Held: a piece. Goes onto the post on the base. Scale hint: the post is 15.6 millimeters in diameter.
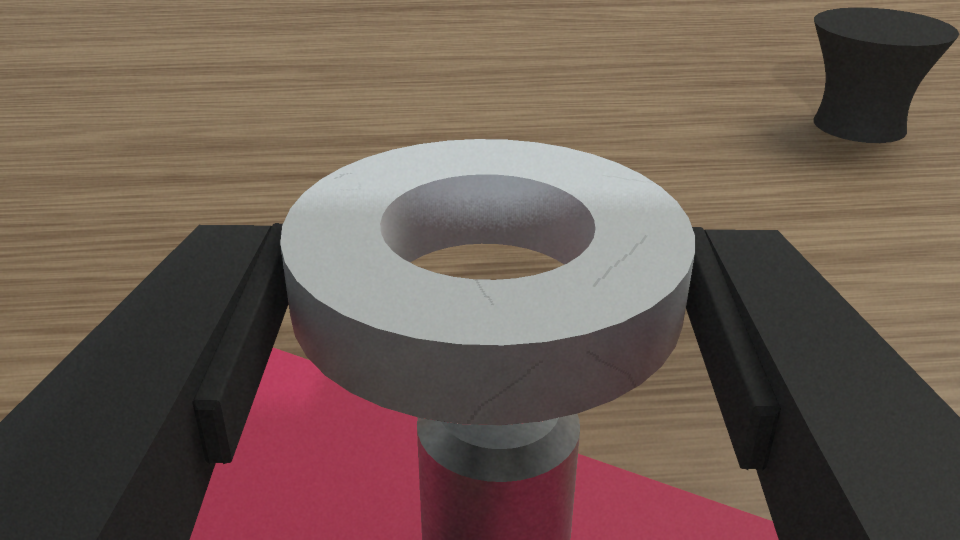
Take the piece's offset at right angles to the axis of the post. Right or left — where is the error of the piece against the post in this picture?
Left

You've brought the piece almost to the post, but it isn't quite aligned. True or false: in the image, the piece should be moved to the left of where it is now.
False

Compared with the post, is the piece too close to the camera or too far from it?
Too close

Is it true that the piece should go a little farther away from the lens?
Yes

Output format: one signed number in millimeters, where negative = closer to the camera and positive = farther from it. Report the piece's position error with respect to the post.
-1.6
